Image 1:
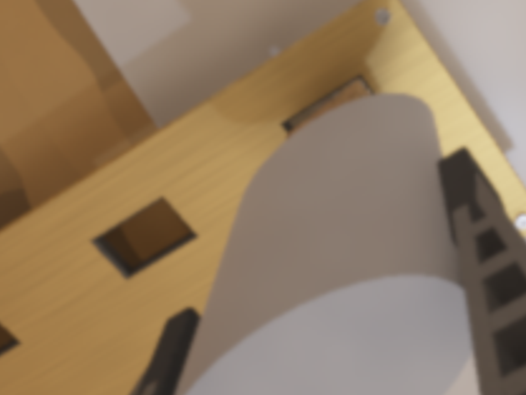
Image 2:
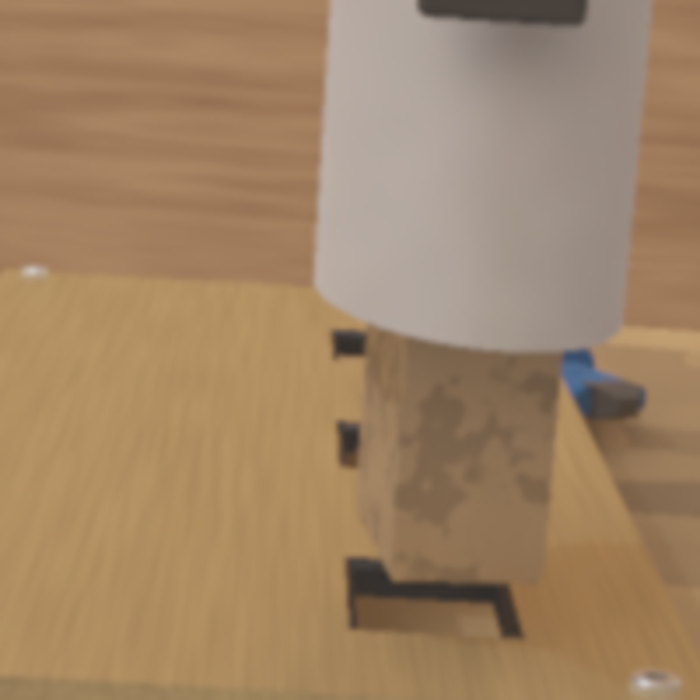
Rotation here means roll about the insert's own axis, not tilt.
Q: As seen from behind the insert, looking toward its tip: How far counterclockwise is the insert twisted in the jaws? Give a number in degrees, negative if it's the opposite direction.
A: 6.4
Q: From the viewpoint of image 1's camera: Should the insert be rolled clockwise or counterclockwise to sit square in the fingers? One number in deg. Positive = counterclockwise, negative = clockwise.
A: -6.4
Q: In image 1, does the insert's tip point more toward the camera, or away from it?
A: Away
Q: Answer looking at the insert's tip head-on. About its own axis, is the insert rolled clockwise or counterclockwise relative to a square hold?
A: Clockwise
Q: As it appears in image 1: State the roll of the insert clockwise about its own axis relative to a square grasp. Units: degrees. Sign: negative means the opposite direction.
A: -6.4
